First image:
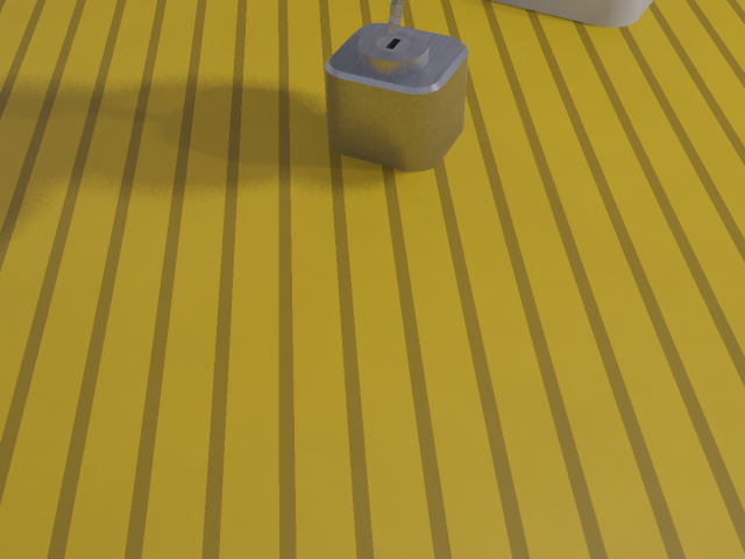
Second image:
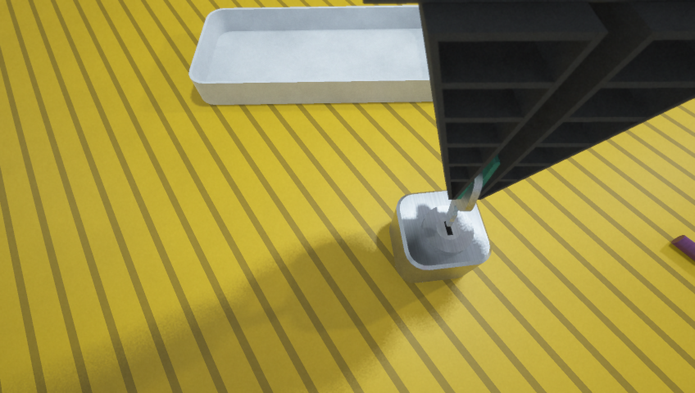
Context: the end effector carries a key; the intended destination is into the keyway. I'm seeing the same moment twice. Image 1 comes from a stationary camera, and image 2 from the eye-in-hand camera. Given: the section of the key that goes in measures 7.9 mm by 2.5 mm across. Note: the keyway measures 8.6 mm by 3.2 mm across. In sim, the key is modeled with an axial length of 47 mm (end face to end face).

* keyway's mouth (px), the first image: (393, 43)
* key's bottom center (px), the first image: (391, 33)
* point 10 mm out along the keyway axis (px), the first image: (393, 20)
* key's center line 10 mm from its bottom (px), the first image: (395, 7)
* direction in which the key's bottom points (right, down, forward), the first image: [-0.17, 0.90, 0.41]
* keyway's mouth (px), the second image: (448, 228)
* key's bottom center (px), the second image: (448, 224)
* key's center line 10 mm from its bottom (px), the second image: (453, 212)
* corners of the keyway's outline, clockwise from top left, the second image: (443, 221), (449, 220), (453, 234), (447, 235)
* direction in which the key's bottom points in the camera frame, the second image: [0.00, 0.73, 0.68]
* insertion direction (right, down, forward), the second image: [0.01, 0.45, 0.89]
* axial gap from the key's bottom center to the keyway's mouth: 4 mm
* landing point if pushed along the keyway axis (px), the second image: (446, 227)
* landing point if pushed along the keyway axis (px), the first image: (391, 43)
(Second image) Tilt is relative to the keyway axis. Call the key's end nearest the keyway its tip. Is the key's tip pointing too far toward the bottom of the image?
Yes
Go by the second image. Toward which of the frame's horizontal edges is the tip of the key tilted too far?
Toward the bottom edge
